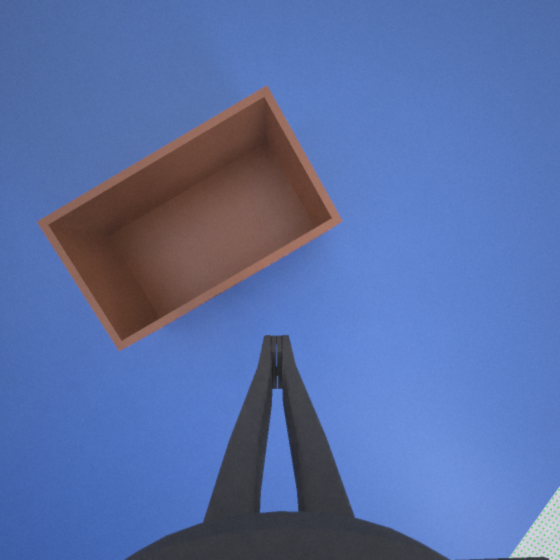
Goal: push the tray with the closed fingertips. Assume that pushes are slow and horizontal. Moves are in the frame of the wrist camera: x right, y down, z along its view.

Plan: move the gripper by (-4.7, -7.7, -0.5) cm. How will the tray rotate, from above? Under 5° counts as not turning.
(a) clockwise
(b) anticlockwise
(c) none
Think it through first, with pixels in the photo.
The push goes from (276, 353) to (190, 215).
In the photo, it goes mostly up.
The center of mass is at (207, 229). Projected to the push's height, it's at (199, 225).
The push's line passes through the center of mass.
Pushing up, through the center of mass, slides it with almost no turn.
Answer: c

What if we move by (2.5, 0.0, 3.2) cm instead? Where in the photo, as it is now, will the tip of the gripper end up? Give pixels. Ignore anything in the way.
(313, 340)

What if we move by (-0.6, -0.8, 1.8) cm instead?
(268, 332)

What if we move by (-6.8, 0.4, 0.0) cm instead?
(157, 359)

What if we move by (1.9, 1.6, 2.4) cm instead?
(305, 367)

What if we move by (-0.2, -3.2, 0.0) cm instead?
(272, 296)

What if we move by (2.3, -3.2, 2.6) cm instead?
(311, 294)

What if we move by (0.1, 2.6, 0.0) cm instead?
(278, 398)
